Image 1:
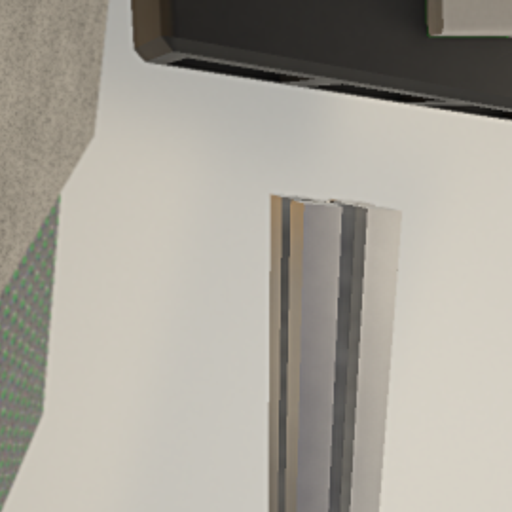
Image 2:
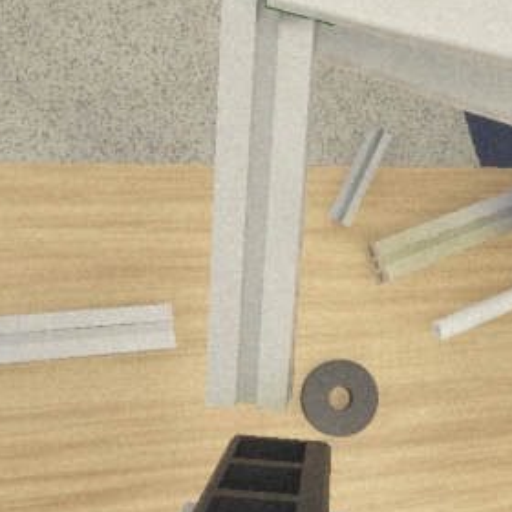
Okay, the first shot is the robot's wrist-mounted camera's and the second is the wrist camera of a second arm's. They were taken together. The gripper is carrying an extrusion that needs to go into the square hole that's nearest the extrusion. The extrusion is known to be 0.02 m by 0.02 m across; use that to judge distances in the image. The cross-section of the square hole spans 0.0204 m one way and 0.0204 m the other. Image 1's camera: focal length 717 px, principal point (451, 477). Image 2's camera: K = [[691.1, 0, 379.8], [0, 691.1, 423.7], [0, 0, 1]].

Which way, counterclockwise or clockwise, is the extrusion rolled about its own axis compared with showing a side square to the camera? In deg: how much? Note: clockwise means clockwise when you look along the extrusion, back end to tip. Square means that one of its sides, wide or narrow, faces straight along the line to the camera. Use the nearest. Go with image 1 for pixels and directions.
clockwise, 22°
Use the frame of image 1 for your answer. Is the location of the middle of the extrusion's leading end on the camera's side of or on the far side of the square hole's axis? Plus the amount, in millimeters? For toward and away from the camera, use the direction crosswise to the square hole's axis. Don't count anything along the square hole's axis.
far side, 2.4 mm
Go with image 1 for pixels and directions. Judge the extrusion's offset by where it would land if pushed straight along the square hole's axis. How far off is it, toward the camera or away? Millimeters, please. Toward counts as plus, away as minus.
-2.4 mm
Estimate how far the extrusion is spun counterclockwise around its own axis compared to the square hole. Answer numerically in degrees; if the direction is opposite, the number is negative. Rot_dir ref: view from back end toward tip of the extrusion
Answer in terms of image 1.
-1
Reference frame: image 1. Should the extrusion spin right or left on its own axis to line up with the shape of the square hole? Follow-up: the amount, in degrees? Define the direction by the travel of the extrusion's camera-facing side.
left, 1°
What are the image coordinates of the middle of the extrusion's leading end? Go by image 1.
(335, 202)
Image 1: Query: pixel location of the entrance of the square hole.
(374, 94)
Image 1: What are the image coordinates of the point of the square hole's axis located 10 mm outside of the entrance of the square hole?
(370, 152)
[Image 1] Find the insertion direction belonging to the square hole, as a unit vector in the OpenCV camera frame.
[0.11, -0.91, -0.40]
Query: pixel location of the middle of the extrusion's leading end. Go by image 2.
(251, 399)
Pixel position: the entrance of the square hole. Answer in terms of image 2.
(262, 477)
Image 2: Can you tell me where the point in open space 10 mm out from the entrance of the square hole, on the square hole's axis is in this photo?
(264, 442)
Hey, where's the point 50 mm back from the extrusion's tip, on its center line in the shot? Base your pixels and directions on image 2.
(262, 202)
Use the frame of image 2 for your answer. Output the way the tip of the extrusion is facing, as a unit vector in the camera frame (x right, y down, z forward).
[-0.11, 0.96, 0.26]
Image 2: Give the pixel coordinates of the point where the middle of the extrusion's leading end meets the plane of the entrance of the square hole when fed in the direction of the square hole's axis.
(247, 470)
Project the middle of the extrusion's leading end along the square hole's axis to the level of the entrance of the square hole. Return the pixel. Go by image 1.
(339, 90)
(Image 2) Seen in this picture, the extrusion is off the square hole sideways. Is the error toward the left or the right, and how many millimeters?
Toward the left, 4.1 mm
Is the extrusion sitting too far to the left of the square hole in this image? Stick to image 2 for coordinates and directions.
Yes
